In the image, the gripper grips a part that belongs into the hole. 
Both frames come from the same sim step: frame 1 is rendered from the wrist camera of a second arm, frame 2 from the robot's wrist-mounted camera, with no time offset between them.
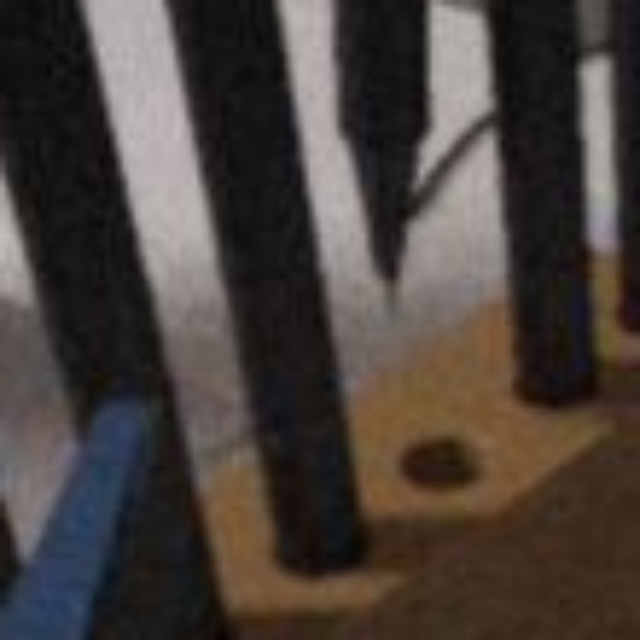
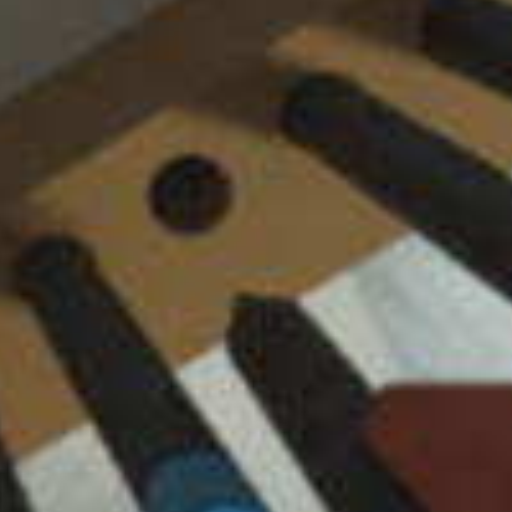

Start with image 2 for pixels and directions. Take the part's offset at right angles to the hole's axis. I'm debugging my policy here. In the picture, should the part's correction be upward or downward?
Upward
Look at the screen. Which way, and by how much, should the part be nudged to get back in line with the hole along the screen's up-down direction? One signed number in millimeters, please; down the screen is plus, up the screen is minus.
-9 mm
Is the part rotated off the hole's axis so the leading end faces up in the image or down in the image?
down
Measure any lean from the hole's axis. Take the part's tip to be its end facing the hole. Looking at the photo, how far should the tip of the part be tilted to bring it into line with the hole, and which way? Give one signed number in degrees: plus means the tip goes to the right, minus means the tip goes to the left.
-5°
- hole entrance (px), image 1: (445, 461)
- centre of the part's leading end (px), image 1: (390, 319)
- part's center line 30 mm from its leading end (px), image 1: (383, 87)
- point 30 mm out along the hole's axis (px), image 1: (419, 243)
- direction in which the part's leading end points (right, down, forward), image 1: [0.00, 0.78, 0.62]
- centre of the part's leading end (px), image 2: (236, 293)
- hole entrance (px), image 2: (188, 195)
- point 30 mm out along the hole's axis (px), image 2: (244, 251)
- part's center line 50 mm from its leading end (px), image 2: (314, 398)
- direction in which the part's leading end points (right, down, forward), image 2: [0.08, -0.22, 0.97]
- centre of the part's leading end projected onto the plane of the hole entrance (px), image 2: (208, 262)
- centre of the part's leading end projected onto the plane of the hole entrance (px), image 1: (404, 425)
